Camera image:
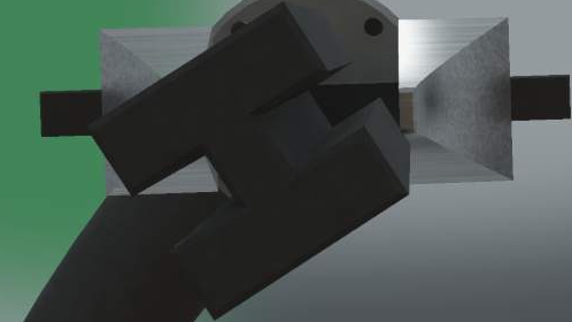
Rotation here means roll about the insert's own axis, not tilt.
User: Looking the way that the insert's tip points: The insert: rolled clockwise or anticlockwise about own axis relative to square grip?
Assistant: Clockwise
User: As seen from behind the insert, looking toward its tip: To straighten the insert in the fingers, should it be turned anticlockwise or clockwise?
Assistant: Anticlockwise
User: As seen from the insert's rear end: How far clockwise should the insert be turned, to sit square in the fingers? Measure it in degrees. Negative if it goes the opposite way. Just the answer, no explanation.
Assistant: -31
